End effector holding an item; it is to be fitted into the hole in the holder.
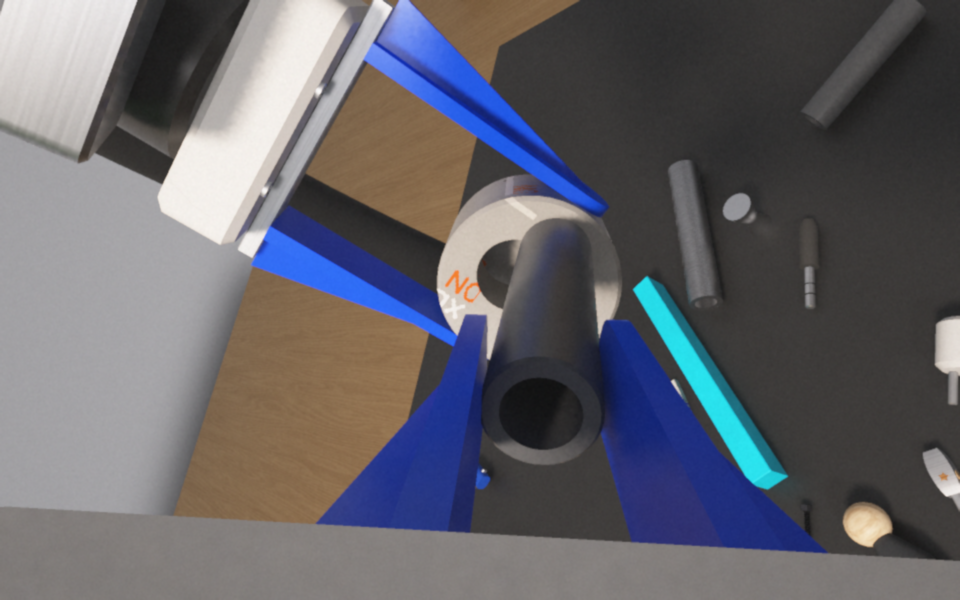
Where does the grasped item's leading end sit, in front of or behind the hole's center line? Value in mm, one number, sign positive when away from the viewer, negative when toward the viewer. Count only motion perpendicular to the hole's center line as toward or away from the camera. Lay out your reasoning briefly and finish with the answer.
Tip at (555, 253), hole at (514, 276)
Gap along the axis ≈ 1.0 mm
Pushed straight in, it lands at (555, 252)
Its miss has a component of 21.5 px toward the viewer
Scale that way ≈ 2.98 px/mm
Offset = 21.5 / 2.98 = 7.2 mm
Answer: -7.2
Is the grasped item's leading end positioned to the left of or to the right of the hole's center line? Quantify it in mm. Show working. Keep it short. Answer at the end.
Tip at (555, 253), hole at (514, 276)
Gap along the axis ≈ 1.0 mm
Pushed straight in, it lands at (555, 252)
Its miss has a component of 41.9 px to the right
Scale that way ≈ 3.16 px/mm
Offset = 41.9 / 3.16 = 13.3 mm
Answer: right, 13.3 mm
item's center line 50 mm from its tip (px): (549, 317)
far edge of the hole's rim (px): (516, 311)
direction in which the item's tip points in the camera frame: [0.14, -0.38, 0.92]
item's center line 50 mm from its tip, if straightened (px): (565, 317)
